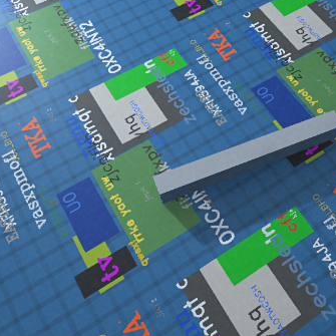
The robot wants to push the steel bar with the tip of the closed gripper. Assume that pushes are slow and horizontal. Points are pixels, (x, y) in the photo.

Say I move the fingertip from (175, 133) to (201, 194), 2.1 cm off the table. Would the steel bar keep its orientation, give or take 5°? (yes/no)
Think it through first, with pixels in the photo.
In the photo, it goes mostly down.
The center of mass is at (250, 155).
The push's line passes left of the center of mass.
Pushing down, left of the center of mass, turns it counterclockwise.
Answer: no
